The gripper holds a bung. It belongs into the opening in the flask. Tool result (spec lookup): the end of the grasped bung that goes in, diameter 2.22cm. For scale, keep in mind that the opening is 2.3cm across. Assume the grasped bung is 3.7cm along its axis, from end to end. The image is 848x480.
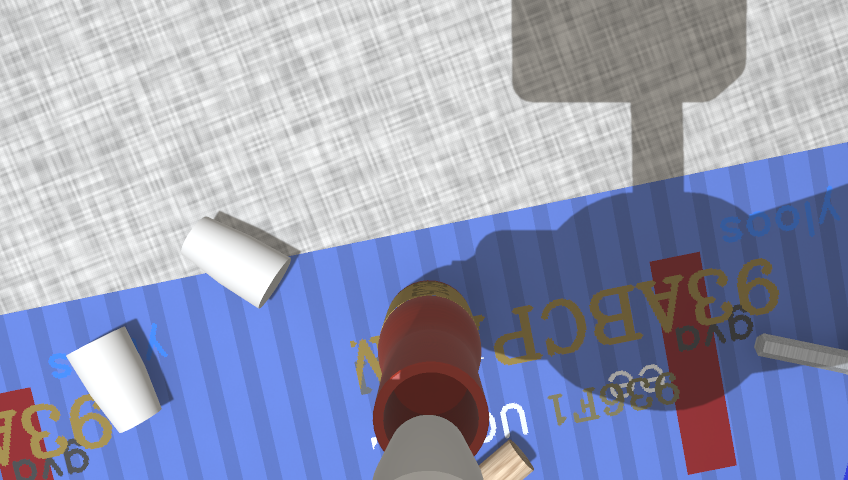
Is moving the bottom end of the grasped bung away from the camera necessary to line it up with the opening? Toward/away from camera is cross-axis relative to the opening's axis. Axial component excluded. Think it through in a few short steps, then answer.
Leading end at (427, 453), opening at (431, 419)
Gap along the axis ≈ 11.4 mm
Pushed straight in, it lands at (427, 434)
Its miss has a component of 15.4 px away from the camera
Scale that way ≈ 4.05 px/mm
Offset = 15.4 / 4.05 = 3.8 mm
Answer: No
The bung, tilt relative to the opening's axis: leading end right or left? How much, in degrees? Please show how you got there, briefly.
Leading end at (427, 453)
10 mm back along its center line: (427, 471)
If it were straight, that would be at (427, 471)
The difference has a component of 0.0 px right
At about 4.79 px/mm, that's 0.0 / 4.79 = 0.0 mm
Its tail end leans asin(0.0 / 10) = 0° that way
Answer: 0°
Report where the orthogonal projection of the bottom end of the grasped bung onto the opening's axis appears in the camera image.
(431, 436)
